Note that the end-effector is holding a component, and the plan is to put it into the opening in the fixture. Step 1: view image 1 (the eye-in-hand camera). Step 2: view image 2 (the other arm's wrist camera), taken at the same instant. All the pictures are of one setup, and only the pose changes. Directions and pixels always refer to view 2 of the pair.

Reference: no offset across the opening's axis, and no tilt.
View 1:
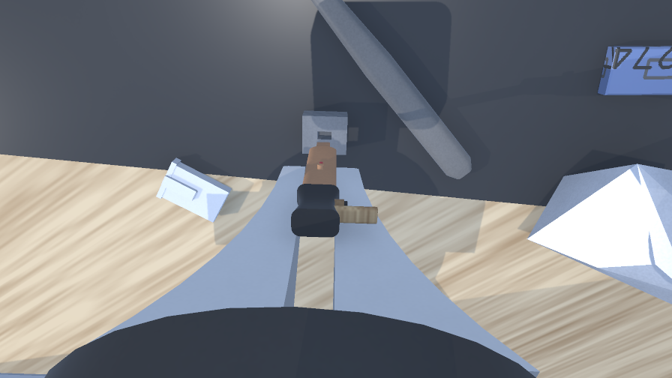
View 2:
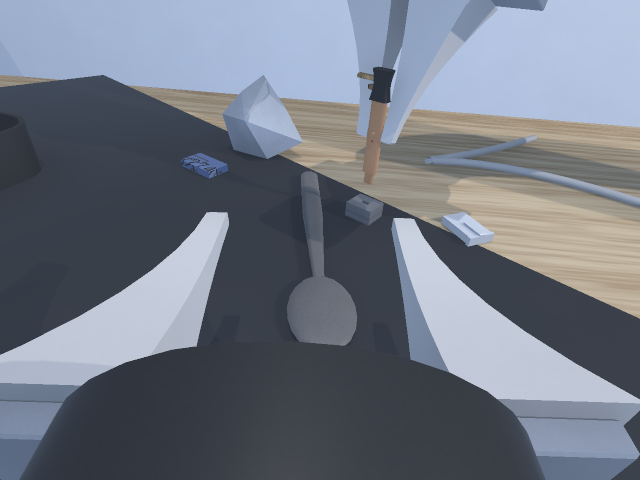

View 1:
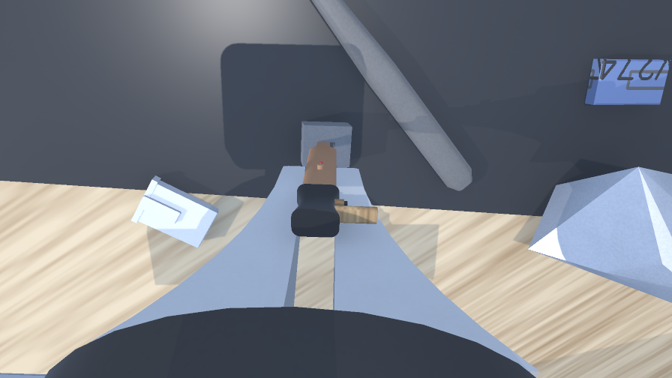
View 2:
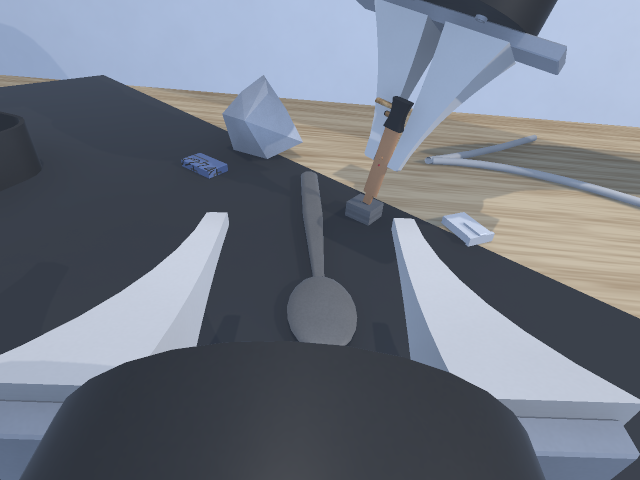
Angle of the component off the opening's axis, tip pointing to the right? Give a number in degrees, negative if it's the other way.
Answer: -10
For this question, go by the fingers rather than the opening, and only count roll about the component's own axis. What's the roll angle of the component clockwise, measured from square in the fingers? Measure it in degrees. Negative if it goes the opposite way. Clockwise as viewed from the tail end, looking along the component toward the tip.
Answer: 0
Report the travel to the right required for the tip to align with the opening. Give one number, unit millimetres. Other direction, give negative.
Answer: -1
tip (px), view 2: (366, 202)

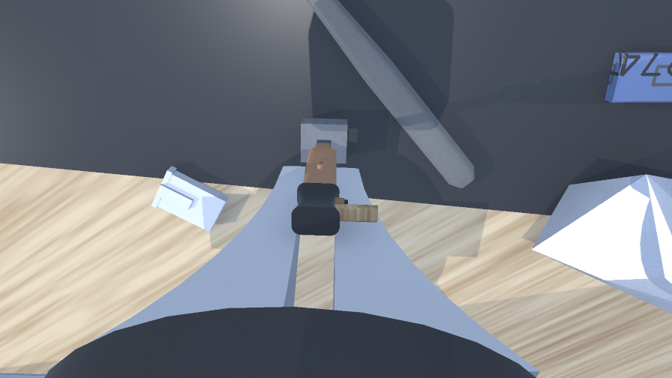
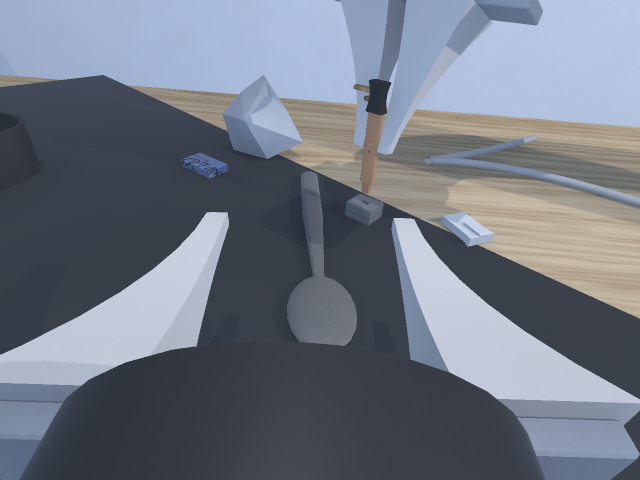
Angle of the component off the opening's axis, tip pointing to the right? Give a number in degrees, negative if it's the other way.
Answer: 0
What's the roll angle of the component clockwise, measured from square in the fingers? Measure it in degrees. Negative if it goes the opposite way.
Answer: 0
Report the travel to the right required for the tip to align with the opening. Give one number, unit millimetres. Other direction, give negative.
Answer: +1
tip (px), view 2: (365, 192)
